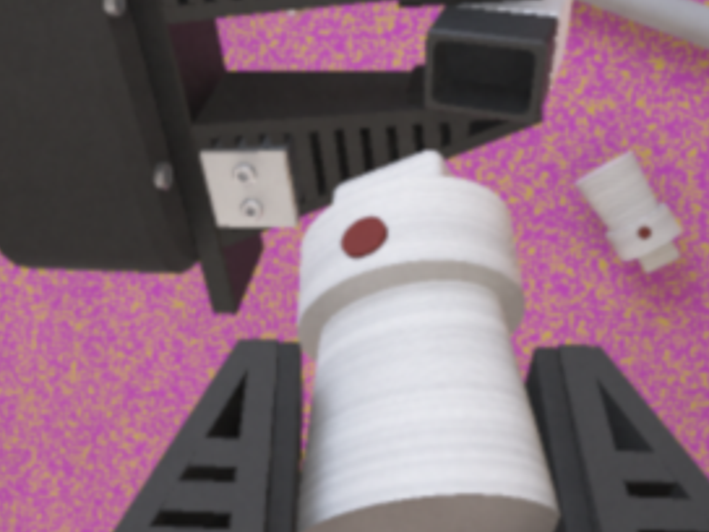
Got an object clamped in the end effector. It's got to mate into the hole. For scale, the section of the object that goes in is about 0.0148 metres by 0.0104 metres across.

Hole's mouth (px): (481, 77)
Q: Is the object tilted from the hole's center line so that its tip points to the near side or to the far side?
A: Near side
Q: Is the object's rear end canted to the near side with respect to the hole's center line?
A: No
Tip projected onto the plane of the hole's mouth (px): (462, 82)
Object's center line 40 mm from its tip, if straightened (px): (277, 413)
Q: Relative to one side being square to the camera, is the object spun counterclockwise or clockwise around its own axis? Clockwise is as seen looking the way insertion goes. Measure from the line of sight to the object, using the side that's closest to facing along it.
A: Counterclockwise
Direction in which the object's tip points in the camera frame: [0.08, -0.73, 0.68]
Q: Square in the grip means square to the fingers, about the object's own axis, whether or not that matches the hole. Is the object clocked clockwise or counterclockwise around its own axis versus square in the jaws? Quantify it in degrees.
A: Counterclockwise, 28.5°
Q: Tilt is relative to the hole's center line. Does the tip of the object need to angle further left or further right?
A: Further right
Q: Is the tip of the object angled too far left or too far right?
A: Too far left
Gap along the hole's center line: 32 mm
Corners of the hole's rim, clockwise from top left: (433, 38), (537, 50), (528, 116), (430, 102)
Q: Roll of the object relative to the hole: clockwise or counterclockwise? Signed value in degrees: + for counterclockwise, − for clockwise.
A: +25.6
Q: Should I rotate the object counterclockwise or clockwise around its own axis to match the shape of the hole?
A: Clockwise
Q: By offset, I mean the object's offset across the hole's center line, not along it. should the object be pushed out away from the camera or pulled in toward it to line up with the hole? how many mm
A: pulled in toward the camera, 2 mm
